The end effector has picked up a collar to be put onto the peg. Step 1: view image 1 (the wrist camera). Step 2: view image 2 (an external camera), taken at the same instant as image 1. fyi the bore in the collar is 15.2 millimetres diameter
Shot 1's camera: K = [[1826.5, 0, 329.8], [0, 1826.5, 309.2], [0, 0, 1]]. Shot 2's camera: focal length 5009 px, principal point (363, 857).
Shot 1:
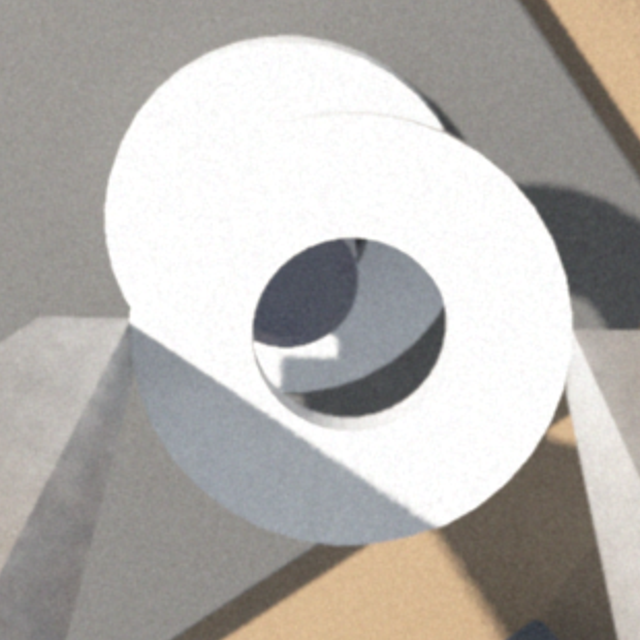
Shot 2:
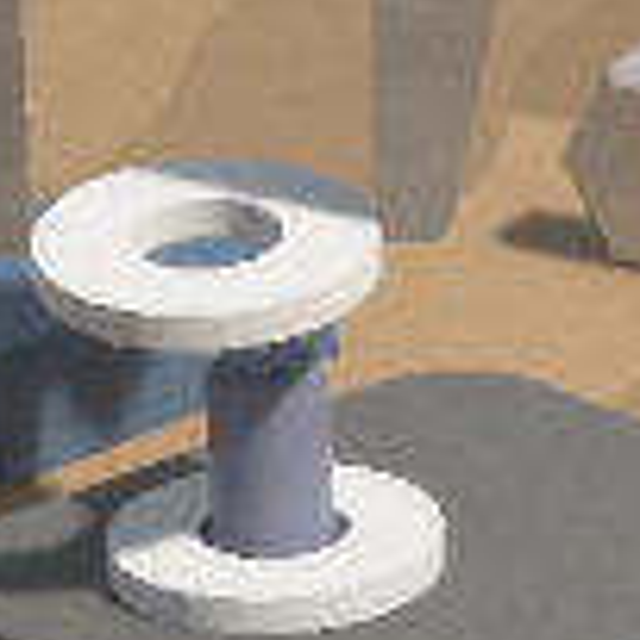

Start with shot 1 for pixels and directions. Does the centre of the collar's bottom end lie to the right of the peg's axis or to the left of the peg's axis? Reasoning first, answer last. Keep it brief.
Leading end at (349, 323), peg at (285, 286)
Gap along the axis ≈ 8.7 mm
Pushed straight on, it lands at (346, 289)
Its miss has a component of 61.0 px right
Scale that way ≈ 12.15 px/mm
Offset = 61.0 / 12.15 = 5.0 mm
So: Right
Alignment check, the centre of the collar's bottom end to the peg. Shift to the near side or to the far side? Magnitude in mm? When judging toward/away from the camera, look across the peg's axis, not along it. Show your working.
Shot 1: leading end at (349, 323), peg at (285, 286)
Shot 2: leading end at (207, 271), peg at (264, 351)
Let g be the gap along the axis, d the offset away from shot 1's camera, and s the offset to the right in shot 1
s ≈ 5.0 mm
In shot 1 it looks 2.8 mm out along the axis: 0.31 g + 0.95 d - 0.05 s = 2.8
In shot 2 it looks 8.0 mm out along the axis: 0.93 g + 0.37 d - 0.03 s = 8.0
Solving: g = 8.6 mm, d = 0.4 mm
So: Near side, 0.4 mm
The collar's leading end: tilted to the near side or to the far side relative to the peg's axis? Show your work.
Leading end at (349, 323)
10 mm back along its center line: (353, 353)
If it were straight, that would be at (352, 368)
The difference has a component of 14.5 px to the near side
At about 12.93 px/mm, that's 14.5 / 12.93 = 1.1 mm
Its tail end leans asin(1.1 / 10) = 6° that way, so its leading end points to the far side
So: Far side
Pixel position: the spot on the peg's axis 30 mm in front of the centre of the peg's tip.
(282, 424)
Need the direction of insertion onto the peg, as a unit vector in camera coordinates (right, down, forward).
[-0.02, -0.32, 0.95]
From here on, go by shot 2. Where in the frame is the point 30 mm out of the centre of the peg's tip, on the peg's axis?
(247, 59)
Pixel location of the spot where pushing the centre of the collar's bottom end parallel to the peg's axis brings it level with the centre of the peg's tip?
(212, 354)
